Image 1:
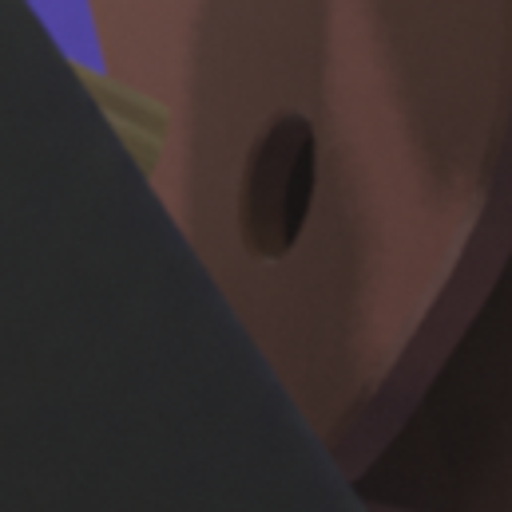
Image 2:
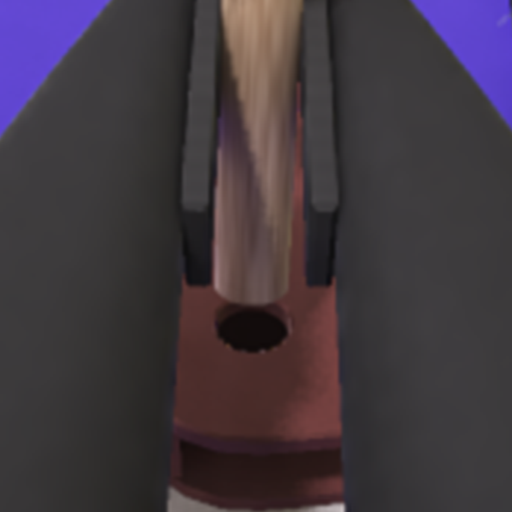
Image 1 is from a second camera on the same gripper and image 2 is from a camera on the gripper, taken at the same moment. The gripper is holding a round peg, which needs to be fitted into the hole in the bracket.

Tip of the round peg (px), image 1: [138, 169]
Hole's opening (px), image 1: [276, 183]
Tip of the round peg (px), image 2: [251, 284]
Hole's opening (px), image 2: [252, 322]
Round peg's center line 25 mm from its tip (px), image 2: [260, 47]
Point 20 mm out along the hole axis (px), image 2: [255, 182]
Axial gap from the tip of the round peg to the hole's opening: 8 mm
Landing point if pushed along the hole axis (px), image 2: [250, 335]
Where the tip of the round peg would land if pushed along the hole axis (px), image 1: [281, 212]

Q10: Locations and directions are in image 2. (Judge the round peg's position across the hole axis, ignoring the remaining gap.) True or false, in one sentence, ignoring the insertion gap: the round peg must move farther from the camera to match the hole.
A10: True, it must move farther from the camera.

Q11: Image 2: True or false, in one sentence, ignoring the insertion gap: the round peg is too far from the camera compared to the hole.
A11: False, it is not too far from the camera.

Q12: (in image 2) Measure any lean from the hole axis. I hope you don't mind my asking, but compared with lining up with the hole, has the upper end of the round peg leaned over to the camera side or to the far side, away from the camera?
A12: Far side

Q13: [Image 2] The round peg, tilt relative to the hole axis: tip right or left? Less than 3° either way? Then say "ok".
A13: ok
